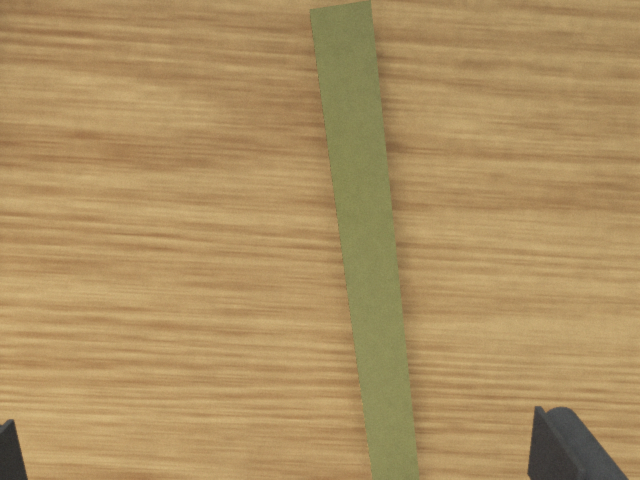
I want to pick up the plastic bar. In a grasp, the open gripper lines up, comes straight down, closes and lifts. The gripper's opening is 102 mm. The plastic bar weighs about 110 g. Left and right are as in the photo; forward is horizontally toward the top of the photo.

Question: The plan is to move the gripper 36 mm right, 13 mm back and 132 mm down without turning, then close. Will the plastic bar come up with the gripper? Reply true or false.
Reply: true

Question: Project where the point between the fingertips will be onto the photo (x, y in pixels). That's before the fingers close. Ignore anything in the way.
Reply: (376, 275)

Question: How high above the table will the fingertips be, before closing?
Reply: 12 mm

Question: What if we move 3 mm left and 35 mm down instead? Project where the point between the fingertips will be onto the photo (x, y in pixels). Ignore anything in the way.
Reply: (276, 357)

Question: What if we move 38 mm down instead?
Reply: (287, 352)

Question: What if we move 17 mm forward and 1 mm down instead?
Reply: (274, 367)

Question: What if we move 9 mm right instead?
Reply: (321, 446)

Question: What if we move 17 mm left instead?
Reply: (189, 446)

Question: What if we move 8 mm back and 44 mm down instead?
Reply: (288, 367)
